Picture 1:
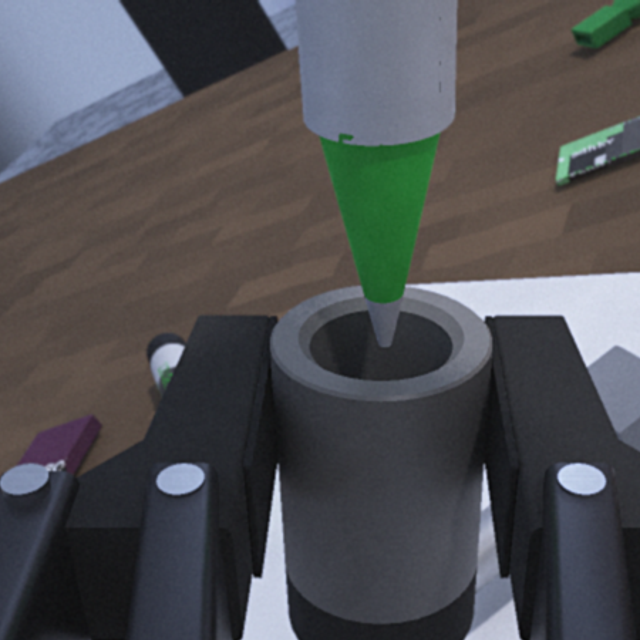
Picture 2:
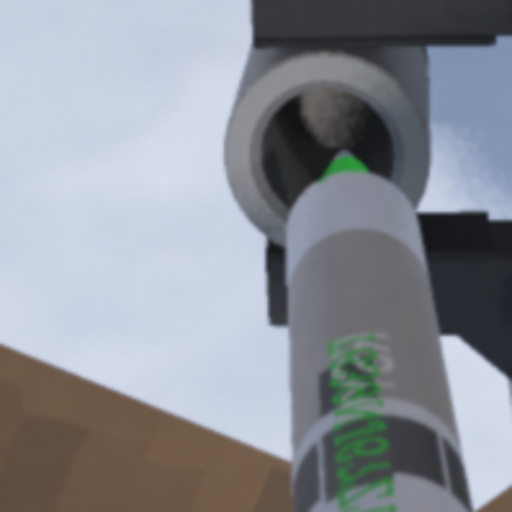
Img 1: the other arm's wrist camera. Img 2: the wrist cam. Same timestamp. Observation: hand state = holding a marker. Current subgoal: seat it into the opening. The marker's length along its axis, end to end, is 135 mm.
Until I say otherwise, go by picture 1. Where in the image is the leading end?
[385, 343]
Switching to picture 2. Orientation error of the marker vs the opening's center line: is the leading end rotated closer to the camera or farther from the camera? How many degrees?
closer, 1°
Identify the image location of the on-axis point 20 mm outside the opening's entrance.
[320, 210]
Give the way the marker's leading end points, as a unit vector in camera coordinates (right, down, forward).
[-0.08, -0.55, 0.83]
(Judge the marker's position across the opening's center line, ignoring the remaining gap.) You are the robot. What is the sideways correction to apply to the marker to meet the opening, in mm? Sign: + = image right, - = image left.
-2.1 mm
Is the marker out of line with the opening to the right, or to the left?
right
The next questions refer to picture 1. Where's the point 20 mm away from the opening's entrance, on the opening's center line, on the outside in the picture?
[381, 178]
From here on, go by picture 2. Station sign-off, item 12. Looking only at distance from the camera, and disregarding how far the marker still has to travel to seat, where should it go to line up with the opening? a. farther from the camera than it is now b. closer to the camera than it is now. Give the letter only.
a
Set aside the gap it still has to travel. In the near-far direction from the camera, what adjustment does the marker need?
Move it farther from the camera.
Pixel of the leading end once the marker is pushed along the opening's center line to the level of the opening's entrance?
[344, 155]
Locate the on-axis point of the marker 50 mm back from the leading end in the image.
[361, 310]
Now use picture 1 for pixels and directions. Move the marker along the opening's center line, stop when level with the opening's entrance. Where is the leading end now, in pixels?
[385, 345]
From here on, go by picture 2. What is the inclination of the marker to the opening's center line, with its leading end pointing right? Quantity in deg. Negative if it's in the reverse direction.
-4
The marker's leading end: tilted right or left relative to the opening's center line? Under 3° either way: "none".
left
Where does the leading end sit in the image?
[344, 156]
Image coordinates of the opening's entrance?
[327, 159]
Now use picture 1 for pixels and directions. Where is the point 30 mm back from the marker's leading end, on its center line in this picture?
[378, 99]
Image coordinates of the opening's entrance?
[381, 335]
